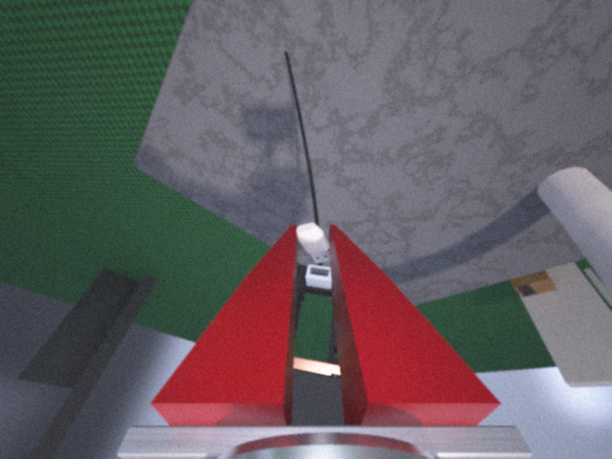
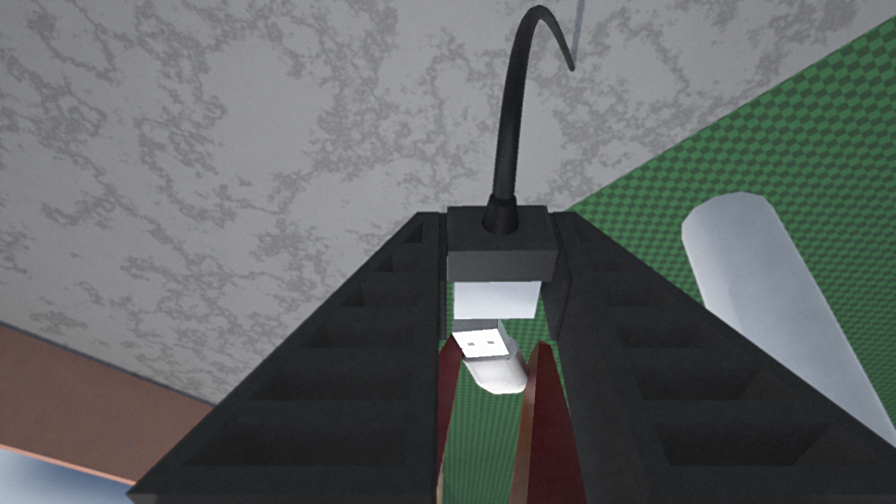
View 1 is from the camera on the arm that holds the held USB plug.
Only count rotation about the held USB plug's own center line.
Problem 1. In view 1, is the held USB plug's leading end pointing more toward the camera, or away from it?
Away
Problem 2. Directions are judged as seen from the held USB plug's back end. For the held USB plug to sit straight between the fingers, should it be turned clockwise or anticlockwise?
Anticlockwise
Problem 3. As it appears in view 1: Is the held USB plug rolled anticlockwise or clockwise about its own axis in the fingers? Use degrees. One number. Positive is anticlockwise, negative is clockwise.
-4
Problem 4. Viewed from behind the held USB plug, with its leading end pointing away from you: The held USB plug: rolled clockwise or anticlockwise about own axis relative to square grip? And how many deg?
Clockwise, 4°
